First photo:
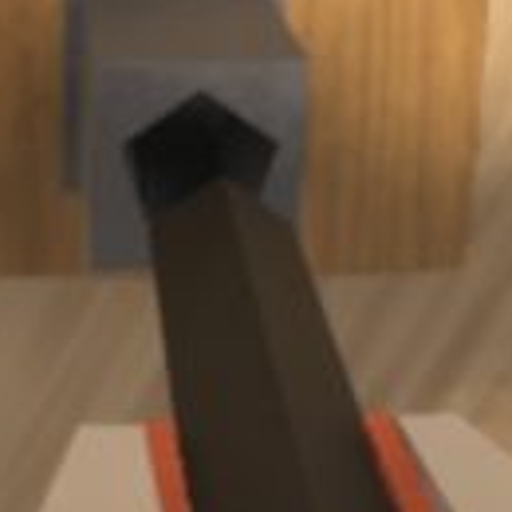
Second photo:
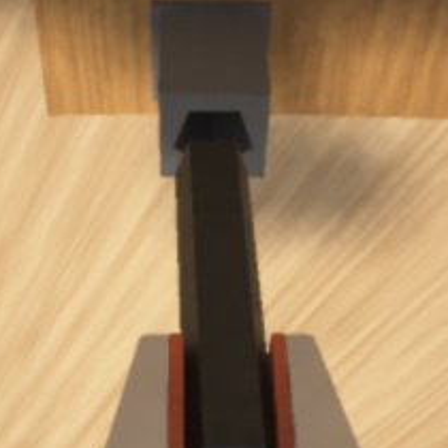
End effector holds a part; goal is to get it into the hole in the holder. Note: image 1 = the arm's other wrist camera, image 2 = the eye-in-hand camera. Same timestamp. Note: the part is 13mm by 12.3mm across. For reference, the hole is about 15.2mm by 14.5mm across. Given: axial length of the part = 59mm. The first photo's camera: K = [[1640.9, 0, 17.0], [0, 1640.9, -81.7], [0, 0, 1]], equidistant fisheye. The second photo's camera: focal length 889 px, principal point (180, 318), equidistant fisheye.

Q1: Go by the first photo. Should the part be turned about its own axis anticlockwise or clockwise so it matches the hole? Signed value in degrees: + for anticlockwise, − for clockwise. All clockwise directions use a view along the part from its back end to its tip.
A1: 0.0
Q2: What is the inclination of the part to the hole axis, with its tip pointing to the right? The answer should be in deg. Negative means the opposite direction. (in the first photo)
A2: 1.2
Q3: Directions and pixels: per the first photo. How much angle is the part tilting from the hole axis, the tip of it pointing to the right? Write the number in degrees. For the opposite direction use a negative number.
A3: 1.2
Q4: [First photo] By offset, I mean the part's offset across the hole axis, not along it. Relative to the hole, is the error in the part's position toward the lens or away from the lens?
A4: Away from the lens
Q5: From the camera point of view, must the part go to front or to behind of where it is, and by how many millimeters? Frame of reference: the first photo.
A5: To front, 3.4 mm
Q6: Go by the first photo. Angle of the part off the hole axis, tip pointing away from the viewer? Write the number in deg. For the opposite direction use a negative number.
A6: 1.0
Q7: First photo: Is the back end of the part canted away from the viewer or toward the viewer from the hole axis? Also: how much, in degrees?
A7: toward, 1.0°
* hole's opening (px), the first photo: (199, 169)
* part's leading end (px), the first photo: (219, 246)
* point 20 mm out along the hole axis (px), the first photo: (224, 250)
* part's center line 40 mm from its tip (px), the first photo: (272, 469)
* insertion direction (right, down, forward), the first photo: [0.00, -0.19, 0.98]
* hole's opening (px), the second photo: (213, 137)
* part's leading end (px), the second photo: (211, 164)
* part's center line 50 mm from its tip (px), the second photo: (228, 410)
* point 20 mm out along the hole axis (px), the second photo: (216, 213)
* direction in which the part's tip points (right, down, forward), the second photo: [-0.03, -0.80, 0.60]
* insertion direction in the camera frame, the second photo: [0.00, -0.79, 0.61]
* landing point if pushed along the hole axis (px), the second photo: (210, 124)
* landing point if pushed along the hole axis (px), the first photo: (205, 201)
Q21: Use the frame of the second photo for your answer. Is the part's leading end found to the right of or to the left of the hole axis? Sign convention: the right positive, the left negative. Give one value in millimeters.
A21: -0.6
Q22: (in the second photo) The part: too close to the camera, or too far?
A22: Too close
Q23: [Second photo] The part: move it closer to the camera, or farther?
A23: Farther
